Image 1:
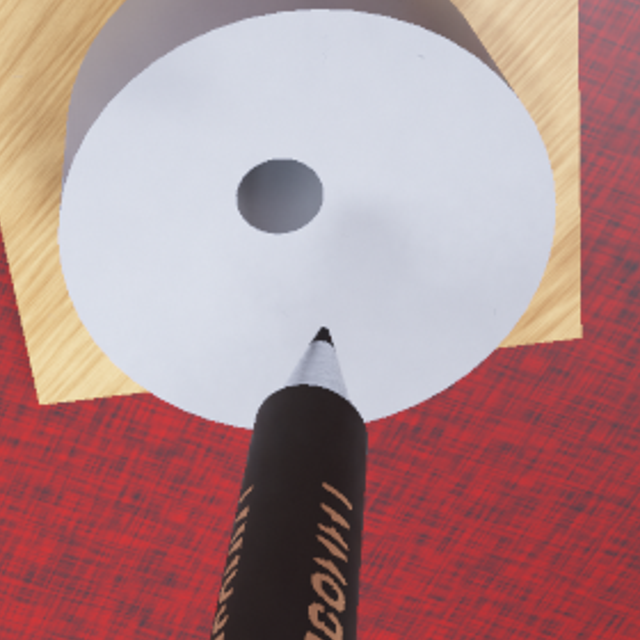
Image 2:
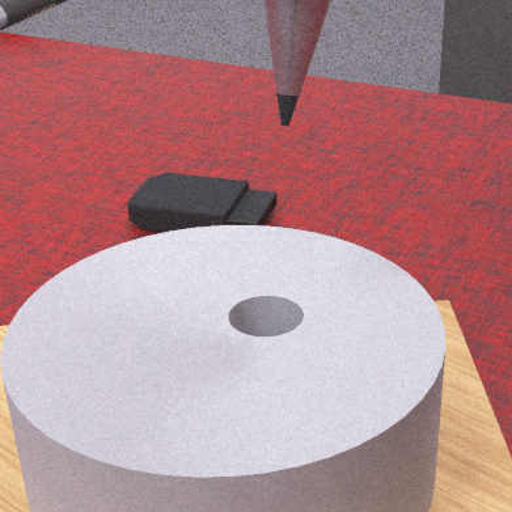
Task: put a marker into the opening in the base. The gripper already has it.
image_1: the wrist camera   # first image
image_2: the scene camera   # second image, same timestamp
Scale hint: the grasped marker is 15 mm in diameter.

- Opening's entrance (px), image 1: [279, 196]
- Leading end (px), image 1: [324, 331]
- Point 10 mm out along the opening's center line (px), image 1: [286, 227]
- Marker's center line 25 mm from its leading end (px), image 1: [310, 436]
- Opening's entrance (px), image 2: [265, 315]
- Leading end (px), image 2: [285, 125]
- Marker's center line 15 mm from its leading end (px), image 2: [292, 46]
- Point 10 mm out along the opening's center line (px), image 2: [264, 276]
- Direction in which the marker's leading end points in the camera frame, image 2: [-0.08, 0.94, 0.33]
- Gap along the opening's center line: 45.1 mm
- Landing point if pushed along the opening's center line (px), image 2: [288, 317]
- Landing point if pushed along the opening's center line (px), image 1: [285, 173]

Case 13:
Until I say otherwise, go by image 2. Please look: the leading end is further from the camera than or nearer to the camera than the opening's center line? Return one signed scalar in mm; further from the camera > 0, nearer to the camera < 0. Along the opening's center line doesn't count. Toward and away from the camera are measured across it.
-1.2

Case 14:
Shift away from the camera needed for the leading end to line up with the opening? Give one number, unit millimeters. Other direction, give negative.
1.2

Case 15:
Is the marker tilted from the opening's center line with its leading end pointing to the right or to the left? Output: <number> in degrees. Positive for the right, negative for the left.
-7

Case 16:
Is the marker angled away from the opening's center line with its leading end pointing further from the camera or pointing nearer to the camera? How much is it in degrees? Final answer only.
Nearer, 13°

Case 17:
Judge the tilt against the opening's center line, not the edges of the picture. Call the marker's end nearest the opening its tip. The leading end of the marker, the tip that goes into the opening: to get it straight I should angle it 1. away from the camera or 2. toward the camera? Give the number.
1

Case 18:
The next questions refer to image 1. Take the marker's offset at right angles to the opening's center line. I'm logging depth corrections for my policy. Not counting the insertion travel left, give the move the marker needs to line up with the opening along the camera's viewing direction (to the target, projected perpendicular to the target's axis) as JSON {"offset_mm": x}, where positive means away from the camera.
{"offset_mm": 4.8}

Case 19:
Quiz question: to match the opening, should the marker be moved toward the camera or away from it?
Away from it
